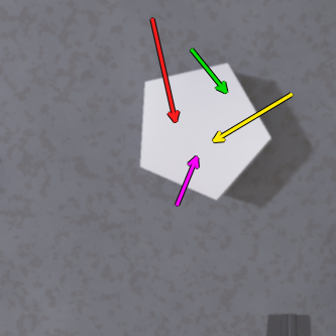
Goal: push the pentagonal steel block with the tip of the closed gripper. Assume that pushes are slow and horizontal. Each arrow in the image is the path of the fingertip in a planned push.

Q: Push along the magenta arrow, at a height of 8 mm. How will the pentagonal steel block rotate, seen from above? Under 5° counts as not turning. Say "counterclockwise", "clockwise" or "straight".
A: straight
